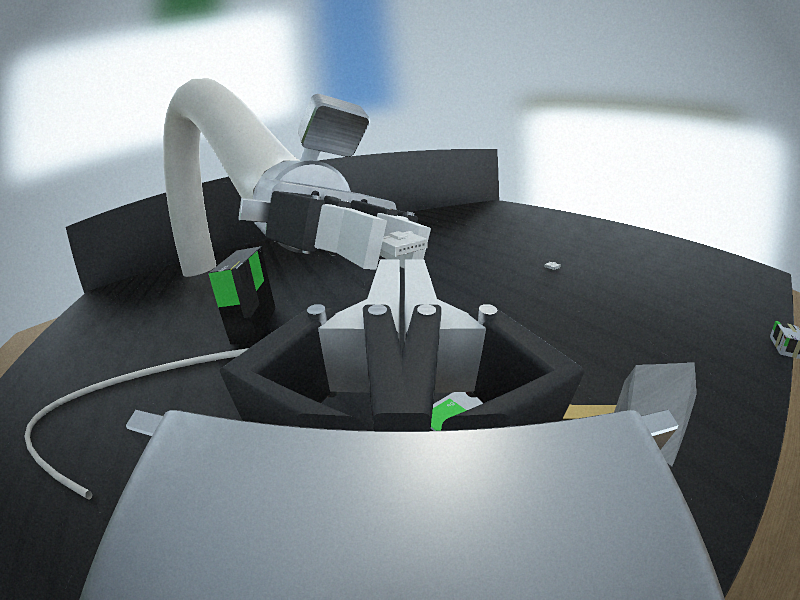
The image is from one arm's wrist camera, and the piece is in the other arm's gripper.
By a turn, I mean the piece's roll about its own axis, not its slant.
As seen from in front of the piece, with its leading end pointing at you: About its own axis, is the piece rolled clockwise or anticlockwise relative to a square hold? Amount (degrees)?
18° anticlockwise
